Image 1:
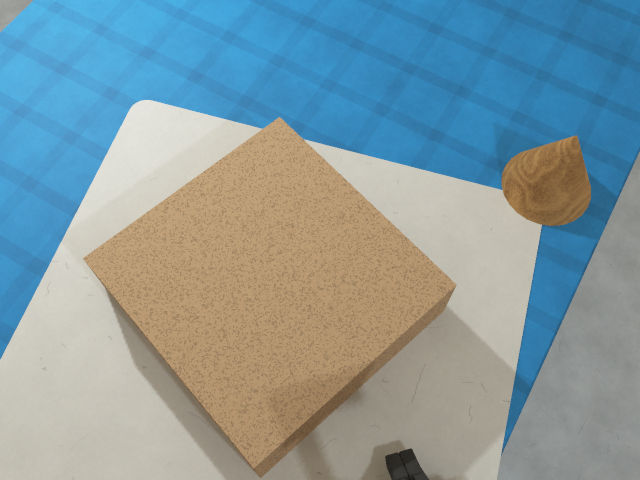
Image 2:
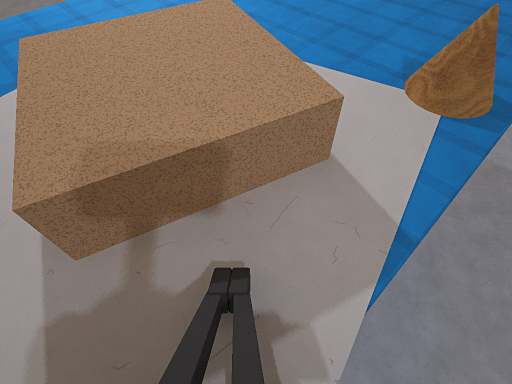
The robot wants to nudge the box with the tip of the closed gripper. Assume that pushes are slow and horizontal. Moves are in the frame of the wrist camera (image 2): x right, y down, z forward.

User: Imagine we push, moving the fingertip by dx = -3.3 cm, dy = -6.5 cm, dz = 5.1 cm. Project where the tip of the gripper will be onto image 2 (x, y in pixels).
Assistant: (191, 162)

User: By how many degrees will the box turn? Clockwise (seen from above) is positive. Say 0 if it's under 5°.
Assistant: 0
